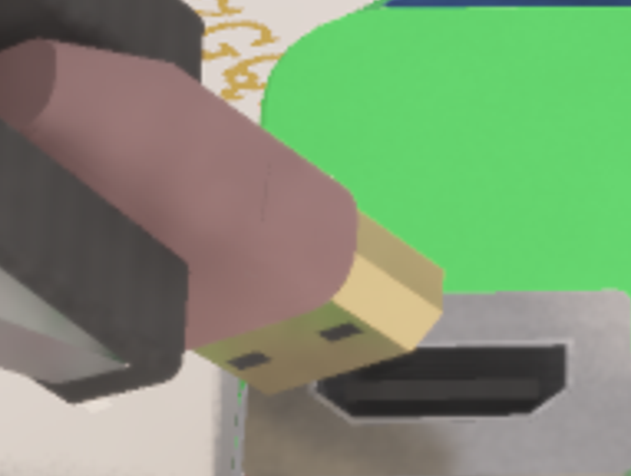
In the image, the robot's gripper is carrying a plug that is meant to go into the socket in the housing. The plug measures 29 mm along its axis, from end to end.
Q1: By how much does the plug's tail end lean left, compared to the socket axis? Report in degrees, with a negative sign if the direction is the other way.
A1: +32
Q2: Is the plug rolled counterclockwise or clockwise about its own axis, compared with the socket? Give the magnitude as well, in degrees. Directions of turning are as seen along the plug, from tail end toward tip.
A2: clockwise, 2°
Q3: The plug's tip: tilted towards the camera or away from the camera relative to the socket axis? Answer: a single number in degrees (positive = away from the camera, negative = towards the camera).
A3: +3
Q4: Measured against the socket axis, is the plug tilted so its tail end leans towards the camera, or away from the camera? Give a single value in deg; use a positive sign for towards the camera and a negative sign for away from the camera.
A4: +3
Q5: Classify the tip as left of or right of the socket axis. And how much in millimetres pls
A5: left, 5 mm
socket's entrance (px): (441, 381)
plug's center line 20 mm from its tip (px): (102, 187)
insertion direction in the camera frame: [-0.04, 0.58, 0.81]
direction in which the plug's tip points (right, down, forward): [0.48, 0.39, 0.79]
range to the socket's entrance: 14.6 cm
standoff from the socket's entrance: 5 mm
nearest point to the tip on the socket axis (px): (437, 336)
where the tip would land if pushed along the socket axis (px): (349, 384)
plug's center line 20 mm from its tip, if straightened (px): (309, 109)
